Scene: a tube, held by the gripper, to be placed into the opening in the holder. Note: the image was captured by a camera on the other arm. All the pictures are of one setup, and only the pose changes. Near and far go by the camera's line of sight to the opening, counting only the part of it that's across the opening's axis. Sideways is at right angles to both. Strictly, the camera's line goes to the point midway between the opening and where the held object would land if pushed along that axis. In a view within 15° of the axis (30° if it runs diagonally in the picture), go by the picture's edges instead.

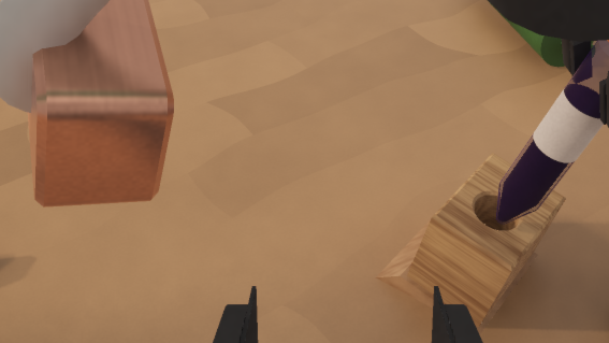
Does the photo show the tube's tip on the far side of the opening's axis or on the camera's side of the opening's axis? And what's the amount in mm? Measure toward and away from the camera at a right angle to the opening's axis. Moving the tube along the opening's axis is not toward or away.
5 mm to the camera's side
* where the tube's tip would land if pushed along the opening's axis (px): (498, 224)

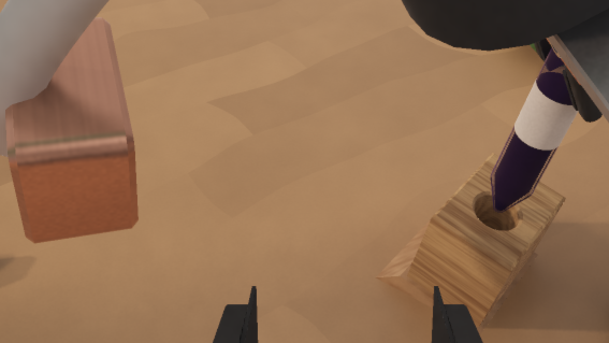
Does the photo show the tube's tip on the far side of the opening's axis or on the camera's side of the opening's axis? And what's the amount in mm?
0 mm
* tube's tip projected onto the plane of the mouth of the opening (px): (497, 210)

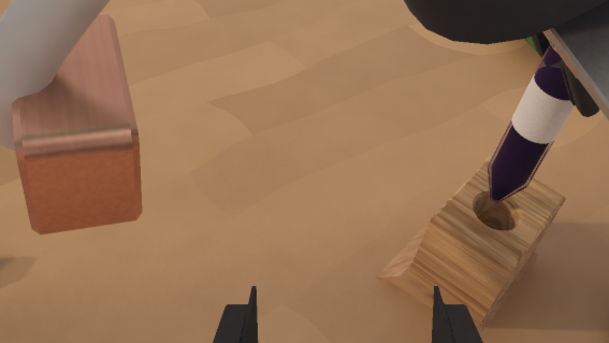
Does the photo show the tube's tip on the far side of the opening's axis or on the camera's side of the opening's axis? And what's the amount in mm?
4 mm to the far side
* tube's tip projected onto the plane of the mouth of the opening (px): (494, 199)

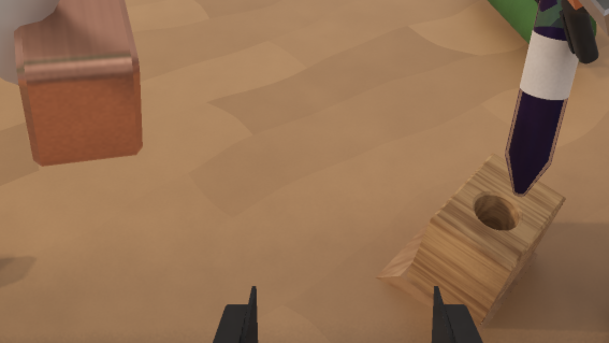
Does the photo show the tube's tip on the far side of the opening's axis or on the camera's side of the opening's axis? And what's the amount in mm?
2 mm to the camera's side
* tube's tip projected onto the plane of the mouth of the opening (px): (505, 220)

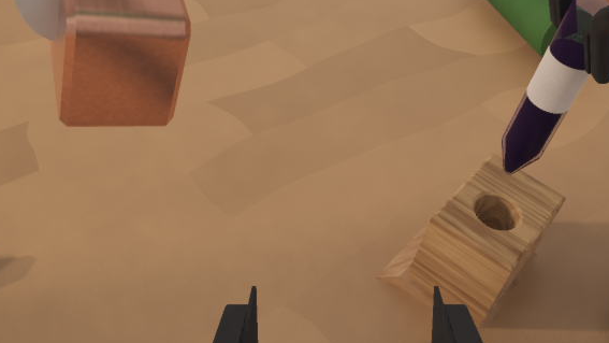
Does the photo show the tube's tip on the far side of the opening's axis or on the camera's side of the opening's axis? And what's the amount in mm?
16 mm to the far side
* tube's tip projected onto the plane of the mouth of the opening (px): (505, 176)

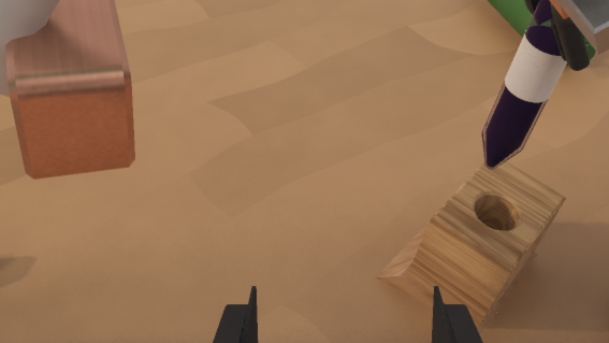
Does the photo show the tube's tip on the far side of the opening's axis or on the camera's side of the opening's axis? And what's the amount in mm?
10 mm to the far side
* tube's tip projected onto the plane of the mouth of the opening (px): (483, 180)

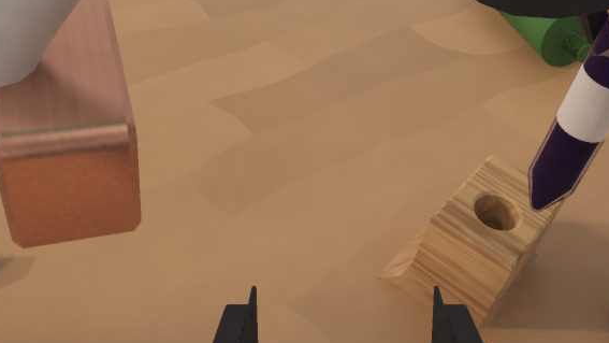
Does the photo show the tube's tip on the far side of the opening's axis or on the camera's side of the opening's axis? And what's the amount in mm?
9 mm to the camera's side
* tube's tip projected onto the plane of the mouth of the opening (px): (514, 244)
